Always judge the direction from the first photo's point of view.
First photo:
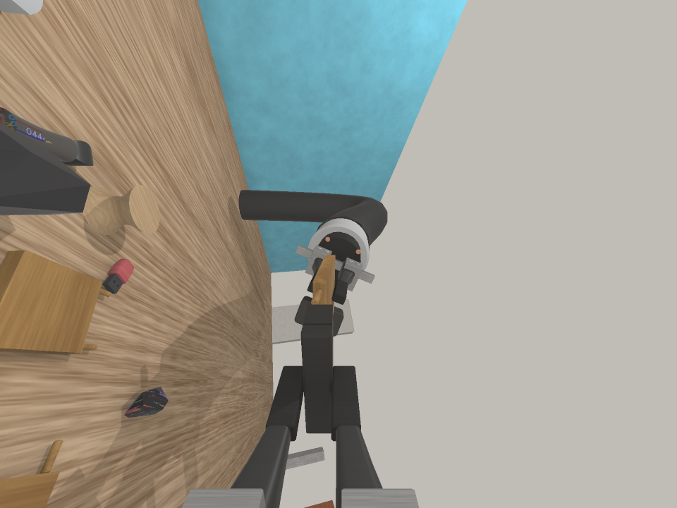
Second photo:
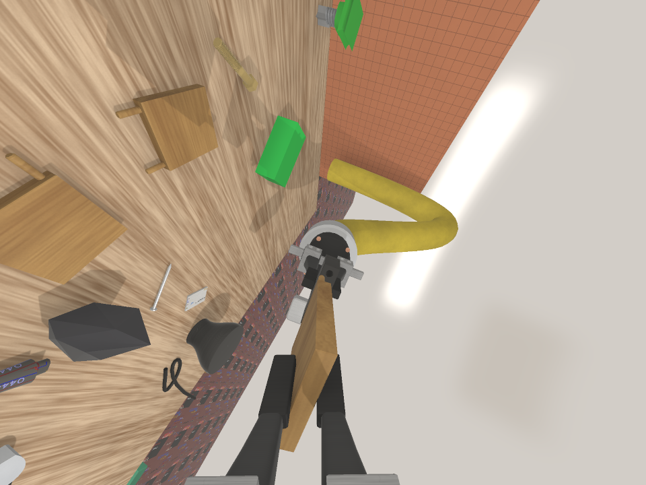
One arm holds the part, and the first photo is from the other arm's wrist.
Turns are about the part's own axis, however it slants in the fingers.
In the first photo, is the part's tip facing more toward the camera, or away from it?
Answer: Toward
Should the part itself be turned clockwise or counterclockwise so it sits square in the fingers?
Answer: Clockwise
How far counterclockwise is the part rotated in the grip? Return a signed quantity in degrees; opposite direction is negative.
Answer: 20
